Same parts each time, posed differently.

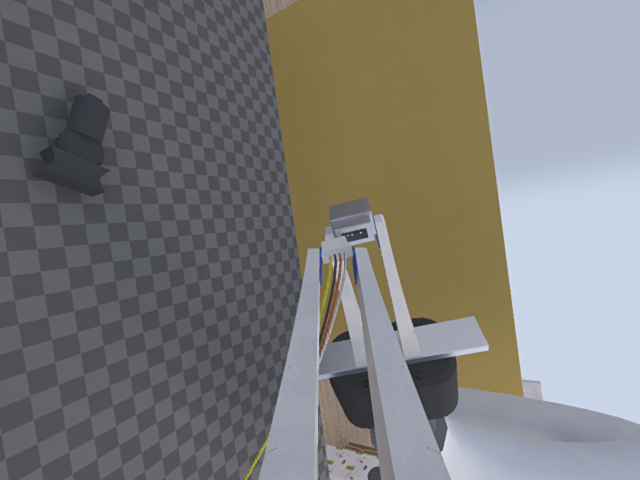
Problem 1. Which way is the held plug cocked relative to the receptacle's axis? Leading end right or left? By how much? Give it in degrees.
left, 5 degrees
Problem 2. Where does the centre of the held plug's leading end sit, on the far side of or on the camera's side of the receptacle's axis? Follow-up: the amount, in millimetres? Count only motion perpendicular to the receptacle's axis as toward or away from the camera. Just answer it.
far side, 1.8 mm

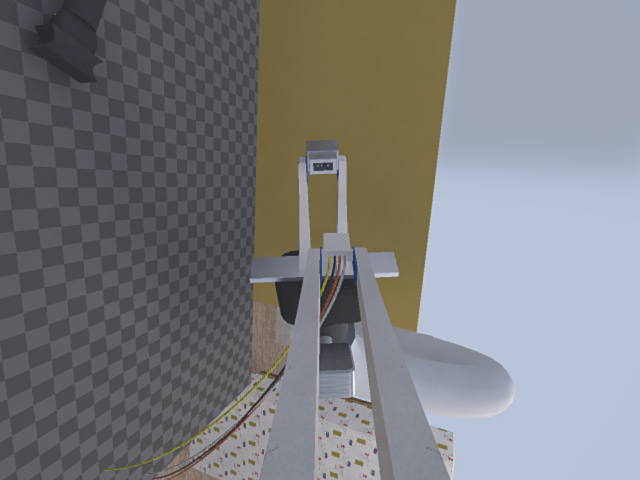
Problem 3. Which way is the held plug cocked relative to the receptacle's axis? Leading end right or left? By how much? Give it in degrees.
right, 2 degrees
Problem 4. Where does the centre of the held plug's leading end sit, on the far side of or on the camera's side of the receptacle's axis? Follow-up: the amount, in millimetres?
far side, 2.4 mm

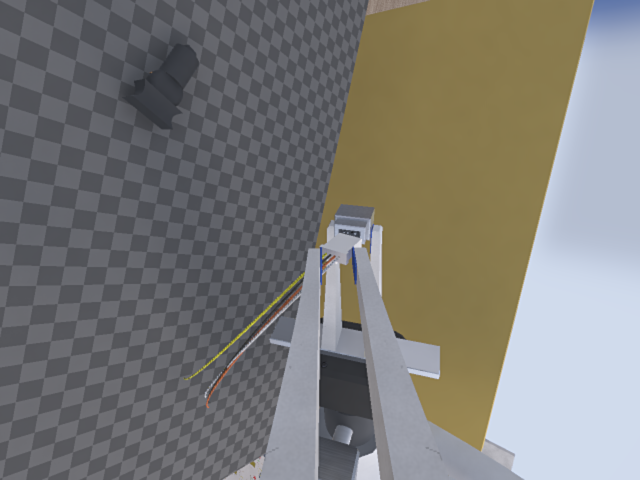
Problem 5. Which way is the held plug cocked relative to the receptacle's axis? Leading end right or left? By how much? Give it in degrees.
right, 16 degrees
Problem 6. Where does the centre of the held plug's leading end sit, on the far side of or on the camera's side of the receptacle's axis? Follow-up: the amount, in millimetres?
camera's side, 11.9 mm
